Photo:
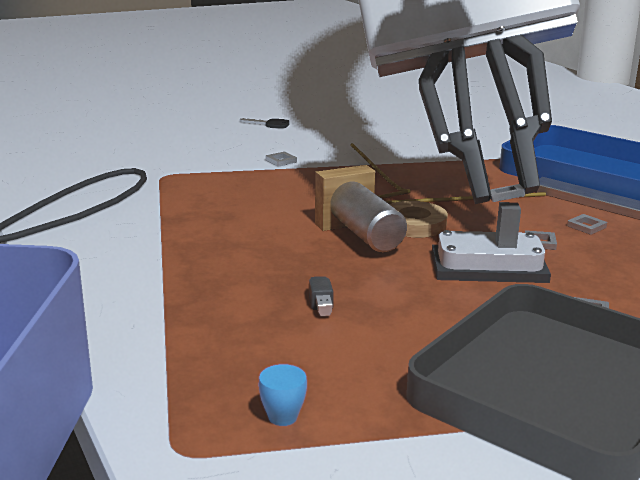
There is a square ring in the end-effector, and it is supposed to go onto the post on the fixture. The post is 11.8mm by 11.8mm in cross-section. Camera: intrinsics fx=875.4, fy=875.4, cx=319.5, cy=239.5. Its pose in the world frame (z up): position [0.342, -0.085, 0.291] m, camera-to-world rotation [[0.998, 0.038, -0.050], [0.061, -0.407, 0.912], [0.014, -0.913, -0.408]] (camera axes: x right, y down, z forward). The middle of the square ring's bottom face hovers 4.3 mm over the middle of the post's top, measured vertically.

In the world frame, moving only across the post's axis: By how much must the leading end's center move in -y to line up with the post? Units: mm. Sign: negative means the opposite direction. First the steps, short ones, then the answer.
Move right ≈ 2.7 mm, along [0.99, -0.17, 0.00]
Move away from the camera ≈ -4.3 mm, along [0.17, 0.99, 0.00]
y: 2.7 × -0.17 + -4.3 × 0.99 = -4.7 mm
Answer: 4.7

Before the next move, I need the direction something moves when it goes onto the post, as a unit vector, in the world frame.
[0.00, 0.00, -1.00]

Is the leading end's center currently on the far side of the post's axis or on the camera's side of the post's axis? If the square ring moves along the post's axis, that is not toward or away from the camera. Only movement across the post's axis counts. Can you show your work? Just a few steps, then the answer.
Leading end at (506, 196), post at (510, 205)
Gap along the axis ≈ 4.3 mm
Pushed straight on, it lands at (506, 202)
Its miss has a component of 2.5 px away from the camera
Scale that way ≈ 0.57 px/mm
Offset = 2.5 / 0.57 = 4.4 mm
Answer: Far side

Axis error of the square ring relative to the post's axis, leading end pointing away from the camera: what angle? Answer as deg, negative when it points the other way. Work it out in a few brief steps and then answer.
Leading end at (506, 196)
10 mm back along its center line: (504, 180)
If it were straight, that would be at (508, 181)
The difference has a component of 0.8 px away from the camera
At about 0.54 px/mm, that's 0.8 / 0.54 = 1.5 mm
Its top leans asin(1.5 / 10) = 9° that way, so its leading end points towards the camera
Answer: -9

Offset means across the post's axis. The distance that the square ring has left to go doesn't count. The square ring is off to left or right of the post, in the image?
Left

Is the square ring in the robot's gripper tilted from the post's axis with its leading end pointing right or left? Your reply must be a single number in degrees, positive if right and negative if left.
15

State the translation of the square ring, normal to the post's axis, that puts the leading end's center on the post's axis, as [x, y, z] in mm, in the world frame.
[1.9, -4.7, 0.0]

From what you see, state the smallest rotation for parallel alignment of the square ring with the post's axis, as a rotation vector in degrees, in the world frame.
[11, 14, 0]

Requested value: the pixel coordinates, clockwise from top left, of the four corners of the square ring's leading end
(488, 196), (520, 190), (525, 195), (492, 202)

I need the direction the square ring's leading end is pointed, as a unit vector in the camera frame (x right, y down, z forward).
[0.21, 0.96, 0.20]

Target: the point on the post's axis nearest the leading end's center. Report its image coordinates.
(510, 199)
